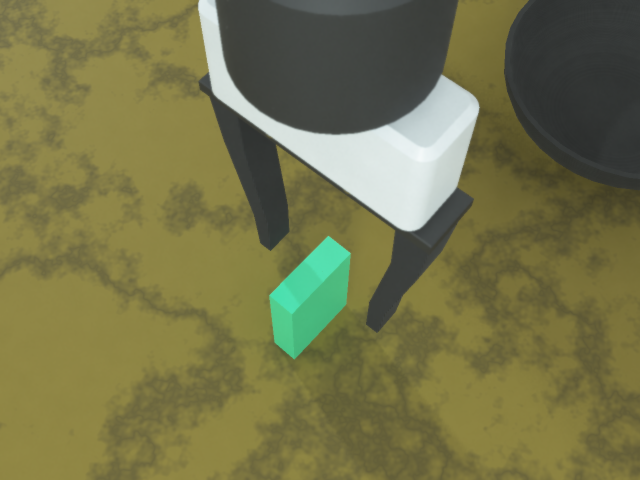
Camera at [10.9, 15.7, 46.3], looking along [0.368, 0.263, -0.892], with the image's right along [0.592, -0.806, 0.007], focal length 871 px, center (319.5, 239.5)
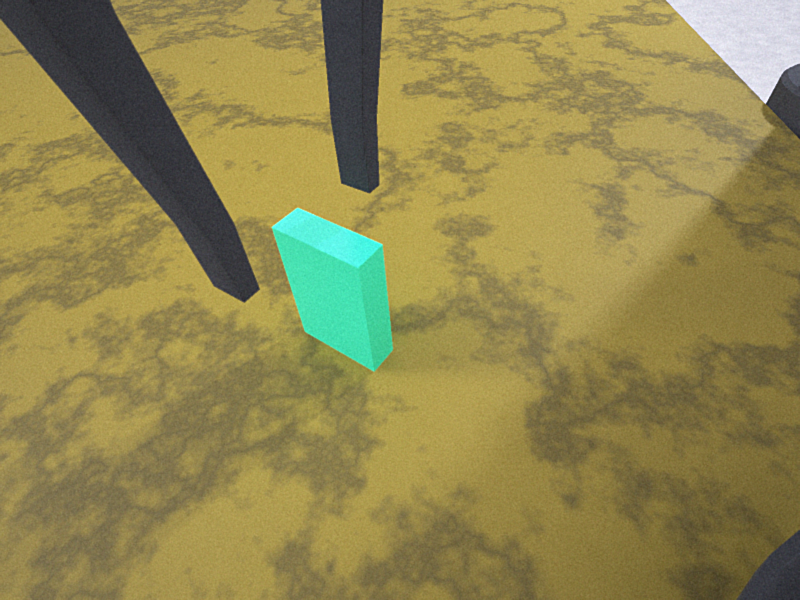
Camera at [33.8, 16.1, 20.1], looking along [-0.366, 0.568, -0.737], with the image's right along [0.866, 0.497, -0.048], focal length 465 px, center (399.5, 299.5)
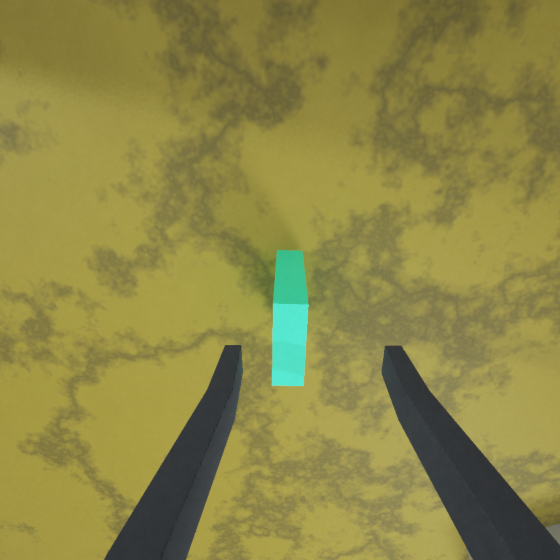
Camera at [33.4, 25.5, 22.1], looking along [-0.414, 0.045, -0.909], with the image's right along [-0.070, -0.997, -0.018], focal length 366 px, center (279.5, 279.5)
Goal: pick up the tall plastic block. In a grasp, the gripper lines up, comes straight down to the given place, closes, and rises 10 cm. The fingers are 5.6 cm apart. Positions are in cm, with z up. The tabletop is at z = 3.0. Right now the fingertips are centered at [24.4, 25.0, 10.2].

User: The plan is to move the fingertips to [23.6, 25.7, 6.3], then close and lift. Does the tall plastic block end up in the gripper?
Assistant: Yes
